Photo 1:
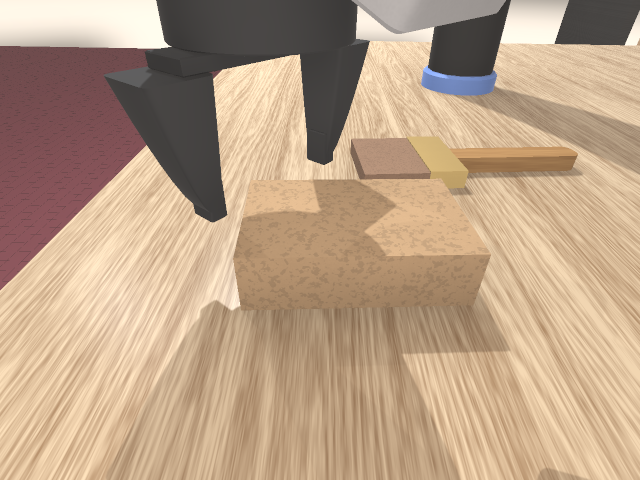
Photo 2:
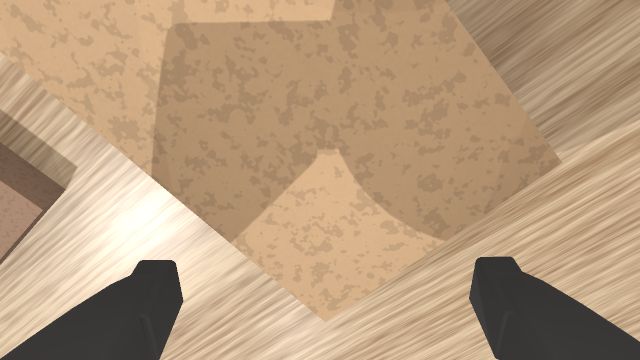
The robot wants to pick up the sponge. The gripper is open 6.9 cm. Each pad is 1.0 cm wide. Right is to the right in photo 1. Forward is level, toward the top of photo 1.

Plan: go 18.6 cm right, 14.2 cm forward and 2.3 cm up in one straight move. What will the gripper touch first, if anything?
Nothing
